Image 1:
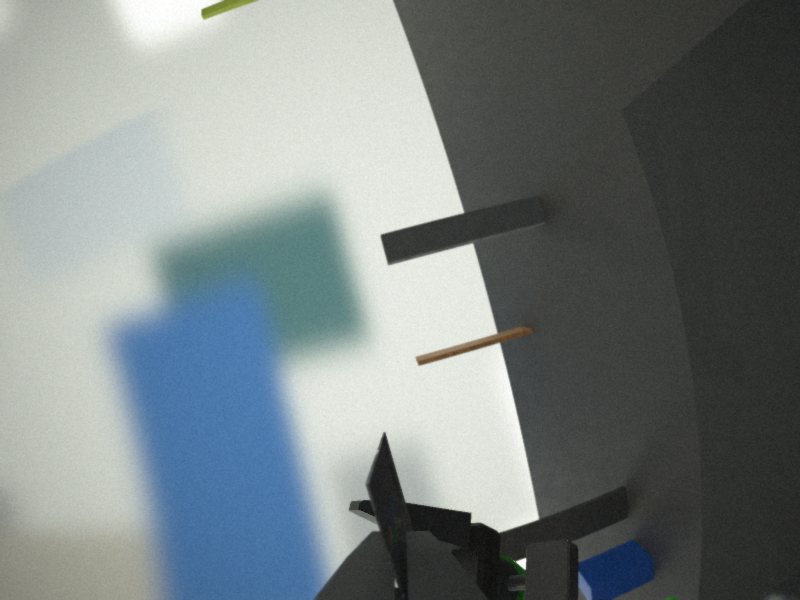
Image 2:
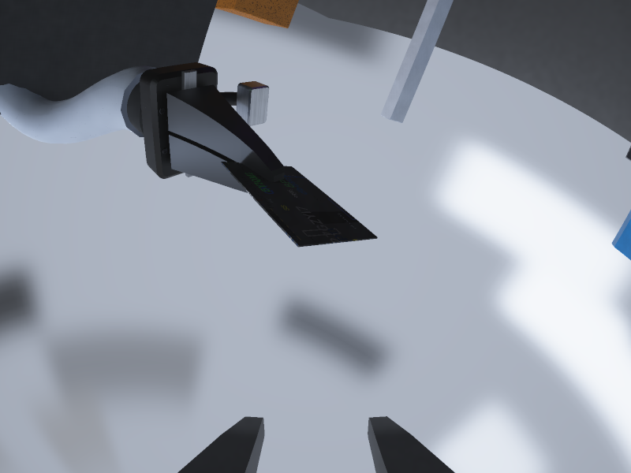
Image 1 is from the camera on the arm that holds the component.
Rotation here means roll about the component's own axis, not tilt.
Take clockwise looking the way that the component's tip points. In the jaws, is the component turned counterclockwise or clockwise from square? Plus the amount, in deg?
15° counterclockwise
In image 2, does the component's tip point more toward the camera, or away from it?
toward
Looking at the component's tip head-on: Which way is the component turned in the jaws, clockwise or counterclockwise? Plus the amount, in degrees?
15° clockwise
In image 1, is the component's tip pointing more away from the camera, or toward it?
away
